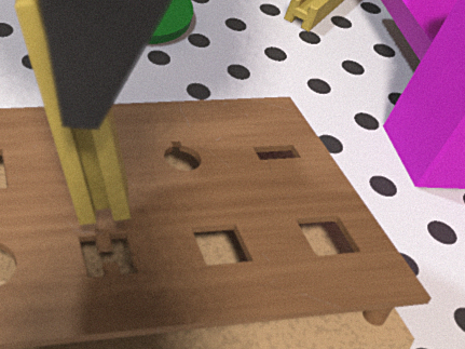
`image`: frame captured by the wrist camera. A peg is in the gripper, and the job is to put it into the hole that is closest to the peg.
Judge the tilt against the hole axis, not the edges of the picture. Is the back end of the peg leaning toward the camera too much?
Yes
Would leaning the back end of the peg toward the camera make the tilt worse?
Yes
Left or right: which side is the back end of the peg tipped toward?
Left
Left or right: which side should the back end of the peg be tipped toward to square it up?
Right
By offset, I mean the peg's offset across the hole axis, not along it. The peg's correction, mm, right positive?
2.6 mm
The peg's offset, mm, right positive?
-2.6 mm
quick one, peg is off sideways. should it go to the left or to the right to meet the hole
to the right
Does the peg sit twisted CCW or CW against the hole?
It sits twisted 11° CW.
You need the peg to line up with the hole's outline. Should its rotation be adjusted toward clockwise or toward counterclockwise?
It should be adjusted toward counterclockwise.
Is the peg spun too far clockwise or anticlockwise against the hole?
clockwise
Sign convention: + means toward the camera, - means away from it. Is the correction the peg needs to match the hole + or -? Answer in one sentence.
The correction is +.
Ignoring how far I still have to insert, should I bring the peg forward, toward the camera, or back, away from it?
I should bring it forward.
